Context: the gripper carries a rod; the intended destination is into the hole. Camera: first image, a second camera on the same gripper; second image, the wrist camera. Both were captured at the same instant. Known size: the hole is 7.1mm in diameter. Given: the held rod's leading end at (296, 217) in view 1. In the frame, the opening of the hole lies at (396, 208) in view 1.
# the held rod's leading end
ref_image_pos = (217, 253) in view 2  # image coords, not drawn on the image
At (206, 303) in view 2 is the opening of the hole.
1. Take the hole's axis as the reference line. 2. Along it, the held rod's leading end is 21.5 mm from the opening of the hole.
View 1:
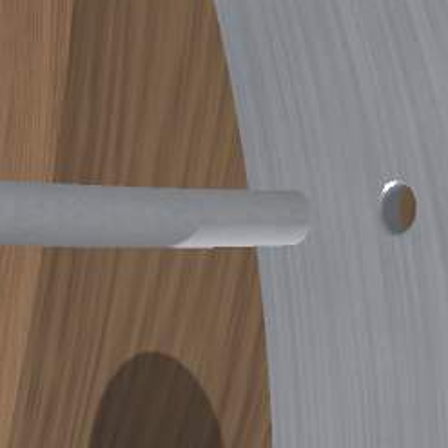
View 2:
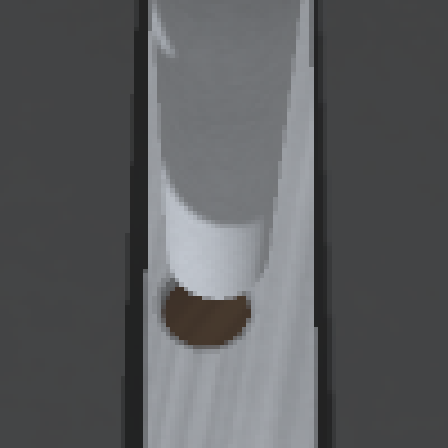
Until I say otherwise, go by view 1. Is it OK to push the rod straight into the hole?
Not yet. Move the rod 0.7 mm toward the top of the picture and 1.3 mm away from the viewer. Then slide it straight in.

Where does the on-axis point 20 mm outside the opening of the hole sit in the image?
(298, 212)

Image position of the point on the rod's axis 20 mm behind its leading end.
(169, 217)

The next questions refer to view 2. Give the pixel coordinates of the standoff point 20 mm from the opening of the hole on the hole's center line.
(204, 242)

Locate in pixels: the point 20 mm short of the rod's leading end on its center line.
(220, 169)

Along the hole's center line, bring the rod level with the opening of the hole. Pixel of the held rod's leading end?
(218, 317)

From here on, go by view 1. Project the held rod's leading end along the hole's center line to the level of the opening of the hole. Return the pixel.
(403, 212)
